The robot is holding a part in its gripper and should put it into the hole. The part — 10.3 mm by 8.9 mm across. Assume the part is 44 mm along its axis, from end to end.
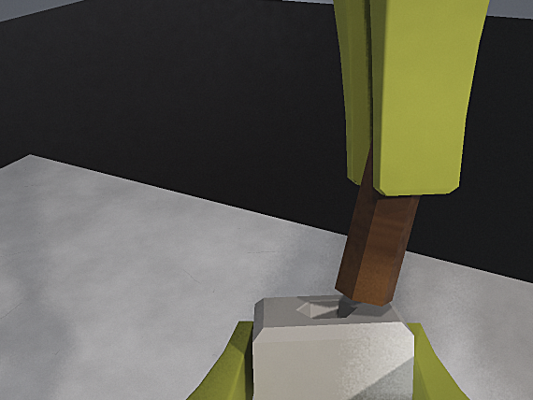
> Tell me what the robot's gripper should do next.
Tilt the part's back end 14.0° left, pivoting on its tip. Twist it 2.4° counterclockwise, as seen from its back end. Move the part 6.4 mm left and 2.8 mm away from the camera. Then guide it straight in.

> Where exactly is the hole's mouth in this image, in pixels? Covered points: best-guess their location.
(326, 308)

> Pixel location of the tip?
(363, 294)

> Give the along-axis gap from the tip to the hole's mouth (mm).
3.6 mm

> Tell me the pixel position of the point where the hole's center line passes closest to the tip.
(326, 289)

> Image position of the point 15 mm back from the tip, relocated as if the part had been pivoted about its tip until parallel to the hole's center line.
(363, 209)

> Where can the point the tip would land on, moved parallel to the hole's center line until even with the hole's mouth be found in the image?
(363, 314)
